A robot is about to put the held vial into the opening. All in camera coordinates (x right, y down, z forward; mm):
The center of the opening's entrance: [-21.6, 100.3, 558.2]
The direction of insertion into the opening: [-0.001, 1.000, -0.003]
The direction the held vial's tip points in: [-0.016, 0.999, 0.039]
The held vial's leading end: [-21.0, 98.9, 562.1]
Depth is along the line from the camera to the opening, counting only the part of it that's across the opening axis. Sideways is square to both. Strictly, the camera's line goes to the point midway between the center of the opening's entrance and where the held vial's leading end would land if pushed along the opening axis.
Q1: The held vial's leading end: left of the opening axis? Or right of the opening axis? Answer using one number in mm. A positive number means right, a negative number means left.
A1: 0.7

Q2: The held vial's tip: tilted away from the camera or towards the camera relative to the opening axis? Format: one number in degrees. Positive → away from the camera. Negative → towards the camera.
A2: 2

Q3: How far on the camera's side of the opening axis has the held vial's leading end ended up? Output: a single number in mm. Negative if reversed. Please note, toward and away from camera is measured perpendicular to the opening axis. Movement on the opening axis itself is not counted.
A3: -3.8

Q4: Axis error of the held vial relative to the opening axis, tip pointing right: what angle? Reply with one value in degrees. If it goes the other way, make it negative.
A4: -1
